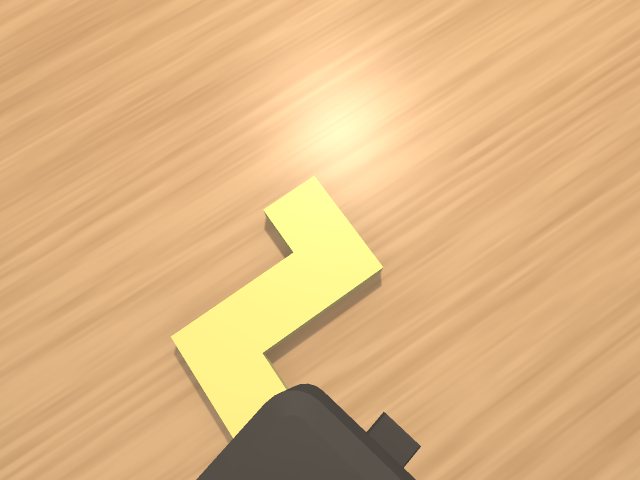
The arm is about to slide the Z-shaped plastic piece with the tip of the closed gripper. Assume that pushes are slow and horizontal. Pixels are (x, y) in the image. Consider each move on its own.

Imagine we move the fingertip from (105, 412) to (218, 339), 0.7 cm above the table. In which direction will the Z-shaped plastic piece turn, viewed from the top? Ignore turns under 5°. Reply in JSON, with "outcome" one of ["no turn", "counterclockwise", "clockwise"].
{"outcome": "no turn"}

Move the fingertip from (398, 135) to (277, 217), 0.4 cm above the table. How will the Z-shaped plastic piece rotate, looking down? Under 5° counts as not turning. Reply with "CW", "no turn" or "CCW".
CCW
